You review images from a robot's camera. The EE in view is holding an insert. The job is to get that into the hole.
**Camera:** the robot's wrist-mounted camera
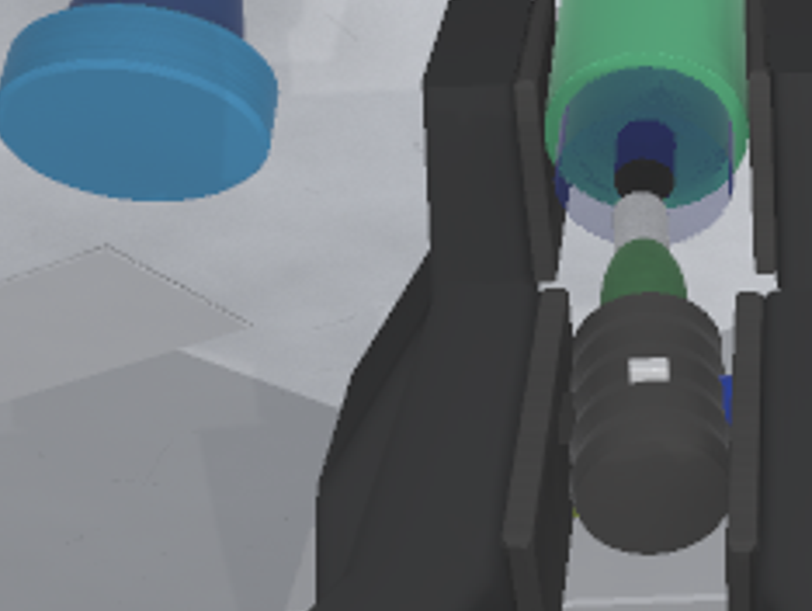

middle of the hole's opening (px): (644, 181)
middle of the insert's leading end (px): (640, 212)
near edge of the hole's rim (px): (645, 158)
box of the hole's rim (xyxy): [613, 158, 674, 204]
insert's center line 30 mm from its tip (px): (651, 457)
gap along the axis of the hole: 2 mm
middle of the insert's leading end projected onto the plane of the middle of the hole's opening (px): (640, 195)
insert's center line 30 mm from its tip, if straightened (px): (625, 487)

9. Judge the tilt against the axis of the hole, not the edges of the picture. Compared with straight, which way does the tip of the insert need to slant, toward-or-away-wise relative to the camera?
Toward the camera

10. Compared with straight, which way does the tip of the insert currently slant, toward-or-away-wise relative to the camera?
Away from the camera

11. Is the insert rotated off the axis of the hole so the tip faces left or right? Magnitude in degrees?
left, 3.5°

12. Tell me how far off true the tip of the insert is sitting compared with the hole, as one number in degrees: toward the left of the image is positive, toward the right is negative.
3.5°
